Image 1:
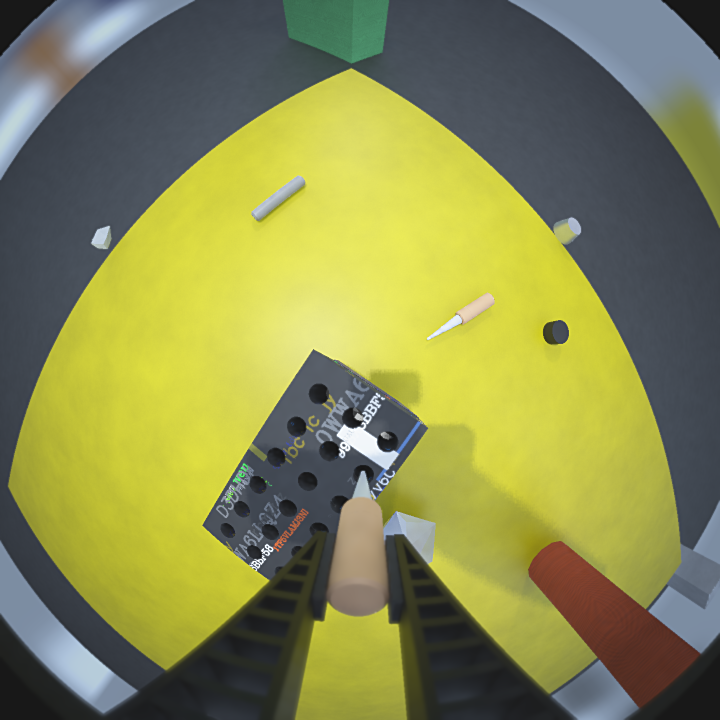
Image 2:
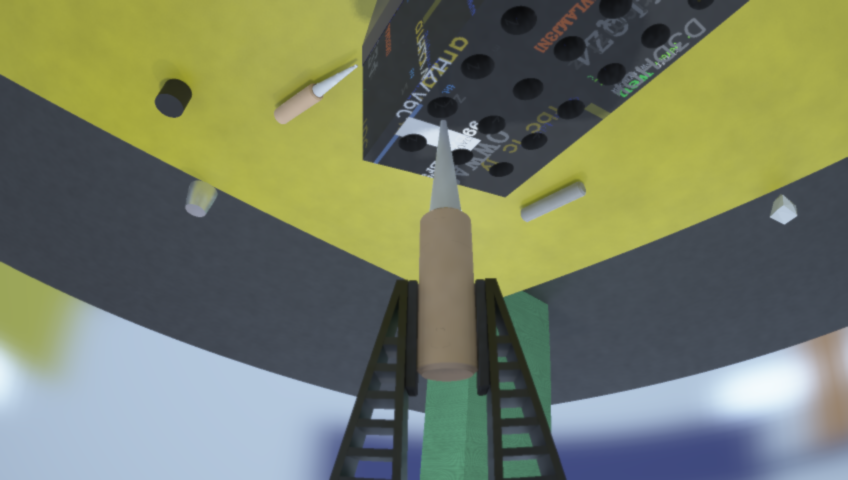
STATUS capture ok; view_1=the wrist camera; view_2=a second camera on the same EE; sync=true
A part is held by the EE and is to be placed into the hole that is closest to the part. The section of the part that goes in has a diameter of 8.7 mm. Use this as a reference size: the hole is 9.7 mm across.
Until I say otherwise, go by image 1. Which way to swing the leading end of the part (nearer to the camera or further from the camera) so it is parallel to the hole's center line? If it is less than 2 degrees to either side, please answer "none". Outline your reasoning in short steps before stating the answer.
If it were straight, the part would be seen about 17° from end-on
It's seen about 22° from end-on
Its rear end leans 22 - 17 = 5° further from the camera, so its leading end points nearer to the camera
So: further
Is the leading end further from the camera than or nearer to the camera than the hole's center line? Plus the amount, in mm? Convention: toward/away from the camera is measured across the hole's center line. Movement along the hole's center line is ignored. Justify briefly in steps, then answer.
Image 1: leading end at (363, 472), hole at (363, 474)
Image 2: leading end at (443, 121), hole at (442, 107)
Let g be the gap along the axis, d the offset away from image 1's camera, and s the offset to the right in image 1
s ≈ -0.5 mm
In image 1 it looks -0.9 mm out along the axis: 0.3 g + 0.95 d + 0.01 s = -0.9
In image 2 it looks 4.4 mm out along the axis: 0.73 g - 0.63 d - 0.24 s = 4.4
Solving: g = 4.0 mm, d = -2.2 mm
So: 2.2 mm nearer
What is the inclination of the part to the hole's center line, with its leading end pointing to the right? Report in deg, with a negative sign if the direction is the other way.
-6
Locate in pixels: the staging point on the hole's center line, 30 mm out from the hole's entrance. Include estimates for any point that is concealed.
(355, 497)
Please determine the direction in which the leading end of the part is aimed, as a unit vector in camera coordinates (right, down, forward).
[0.03, 0.02, 1.00]
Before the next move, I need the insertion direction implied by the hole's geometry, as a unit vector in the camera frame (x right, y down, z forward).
[0.11, 0.12, 0.99]
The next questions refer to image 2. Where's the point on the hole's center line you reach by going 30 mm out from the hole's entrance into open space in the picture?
(454, 189)
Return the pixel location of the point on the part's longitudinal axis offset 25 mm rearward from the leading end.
(444, 185)
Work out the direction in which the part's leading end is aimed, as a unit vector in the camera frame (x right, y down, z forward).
[0.01, -0.85, 0.53]
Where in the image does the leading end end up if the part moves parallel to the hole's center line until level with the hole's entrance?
(442, 112)
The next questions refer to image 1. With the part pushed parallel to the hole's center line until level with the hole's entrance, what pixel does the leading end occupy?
(363, 470)
